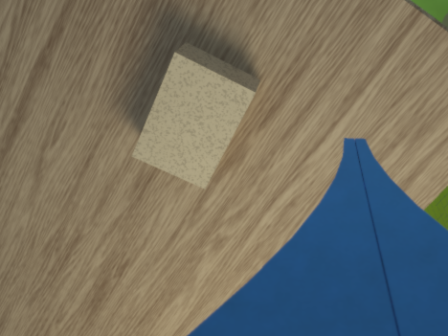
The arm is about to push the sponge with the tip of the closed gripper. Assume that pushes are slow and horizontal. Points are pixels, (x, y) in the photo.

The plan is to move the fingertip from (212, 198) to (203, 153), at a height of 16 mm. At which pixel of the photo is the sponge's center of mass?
(195, 118)

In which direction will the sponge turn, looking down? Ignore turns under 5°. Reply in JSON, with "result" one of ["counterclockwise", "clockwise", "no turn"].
{"result": "no turn"}
